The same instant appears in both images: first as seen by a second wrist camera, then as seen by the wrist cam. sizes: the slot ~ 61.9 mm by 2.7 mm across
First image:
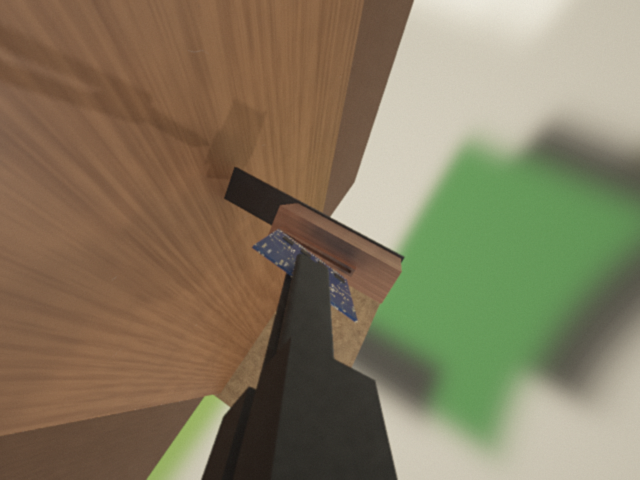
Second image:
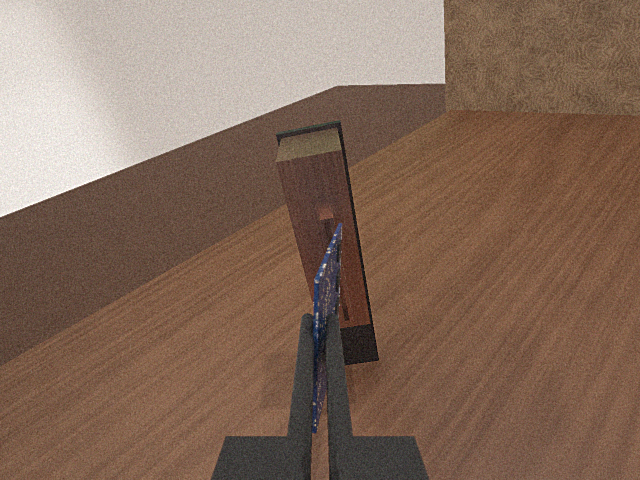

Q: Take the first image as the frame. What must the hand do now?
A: Tilt the gripped board's tail end 16° to the left, pivoting on its leading end. Twist it 11° anticlockwise, as seen from its tail end. Move the gripped board 1.2 mm to the left and 0.6 mm toward the top of the picture. Then slide it straight in.
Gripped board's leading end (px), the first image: (312, 255)
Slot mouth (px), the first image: (314, 251)
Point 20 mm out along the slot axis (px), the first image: (305, 258)
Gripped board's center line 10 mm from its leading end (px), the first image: (311, 258)
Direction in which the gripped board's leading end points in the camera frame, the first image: [0.02, -0.17, 0.99]
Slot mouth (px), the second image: (337, 275)
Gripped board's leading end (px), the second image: (338, 283)
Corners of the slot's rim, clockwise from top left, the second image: (324, 222), (329, 221), (349, 320), (344, 320)
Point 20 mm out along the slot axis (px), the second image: (340, 301)
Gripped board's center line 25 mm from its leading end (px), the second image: (330, 309)
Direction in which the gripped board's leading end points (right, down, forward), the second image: [0.17, -0.33, 0.93]
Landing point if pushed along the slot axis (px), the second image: (337, 273)
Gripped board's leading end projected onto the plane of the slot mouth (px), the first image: (315, 252)
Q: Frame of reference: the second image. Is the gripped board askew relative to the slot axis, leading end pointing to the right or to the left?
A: Right
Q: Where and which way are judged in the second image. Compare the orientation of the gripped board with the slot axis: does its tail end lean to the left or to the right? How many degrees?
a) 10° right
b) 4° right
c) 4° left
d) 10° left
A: d
